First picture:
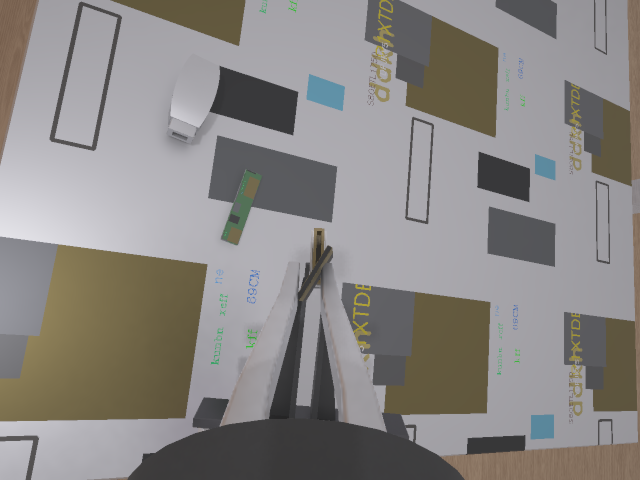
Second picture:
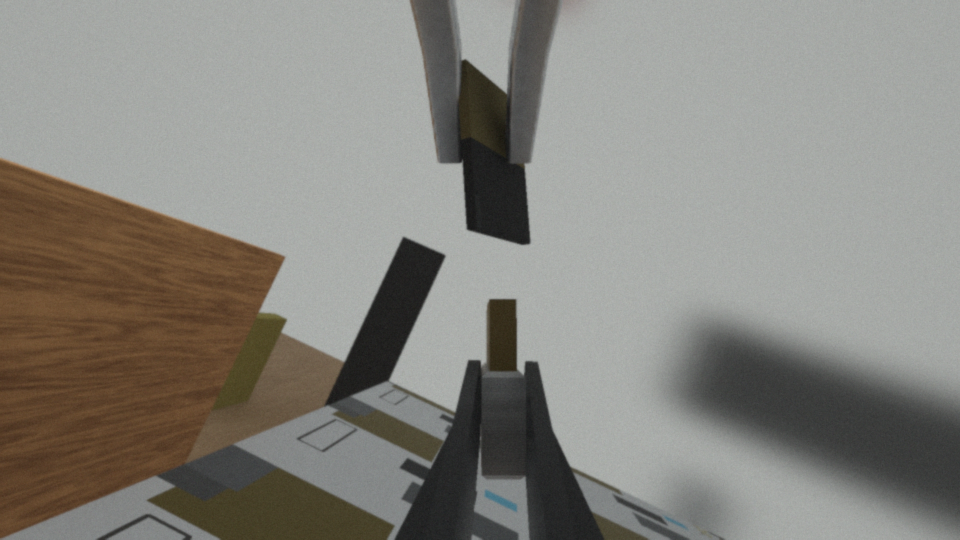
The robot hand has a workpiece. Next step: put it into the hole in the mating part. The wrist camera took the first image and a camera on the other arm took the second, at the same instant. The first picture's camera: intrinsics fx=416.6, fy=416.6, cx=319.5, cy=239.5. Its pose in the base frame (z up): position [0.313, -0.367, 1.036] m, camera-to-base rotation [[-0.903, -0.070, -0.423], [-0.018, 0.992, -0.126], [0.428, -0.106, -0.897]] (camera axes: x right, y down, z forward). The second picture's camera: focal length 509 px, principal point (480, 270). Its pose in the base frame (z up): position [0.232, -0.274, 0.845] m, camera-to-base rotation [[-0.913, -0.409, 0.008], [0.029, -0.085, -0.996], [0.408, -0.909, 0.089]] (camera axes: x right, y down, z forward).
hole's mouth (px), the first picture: (318, 255)
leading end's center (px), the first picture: (317, 278)
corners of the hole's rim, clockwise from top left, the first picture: (316, 230), (321, 231), (319, 279), (314, 279)
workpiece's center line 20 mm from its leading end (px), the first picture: (315, 274)
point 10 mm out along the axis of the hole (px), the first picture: (318, 252)
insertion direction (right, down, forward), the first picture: [-0.03, 0.16, 0.99]
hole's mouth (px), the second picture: (499, 302)
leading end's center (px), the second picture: (501, 237)
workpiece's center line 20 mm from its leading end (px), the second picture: (495, 141)
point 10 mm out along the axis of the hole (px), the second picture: (499, 257)
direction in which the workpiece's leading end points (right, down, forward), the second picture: [0.06, 0.99, -0.12]
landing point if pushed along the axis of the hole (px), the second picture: (502, 299)
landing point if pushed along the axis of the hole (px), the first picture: (317, 279)

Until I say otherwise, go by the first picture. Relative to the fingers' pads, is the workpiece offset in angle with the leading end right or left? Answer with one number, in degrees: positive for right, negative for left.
3.8

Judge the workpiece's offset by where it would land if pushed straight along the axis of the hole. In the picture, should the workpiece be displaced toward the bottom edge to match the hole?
No

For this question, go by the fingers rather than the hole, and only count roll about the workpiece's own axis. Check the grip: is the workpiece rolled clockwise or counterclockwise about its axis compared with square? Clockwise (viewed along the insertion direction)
clockwise

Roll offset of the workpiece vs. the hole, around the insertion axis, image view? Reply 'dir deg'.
cw 29.5

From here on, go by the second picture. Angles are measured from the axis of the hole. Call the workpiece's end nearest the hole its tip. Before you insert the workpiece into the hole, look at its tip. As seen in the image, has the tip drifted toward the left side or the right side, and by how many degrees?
The right side, 3.8 degrees

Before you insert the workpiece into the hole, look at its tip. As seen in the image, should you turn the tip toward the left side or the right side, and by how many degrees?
The left side, 3.8 degrees
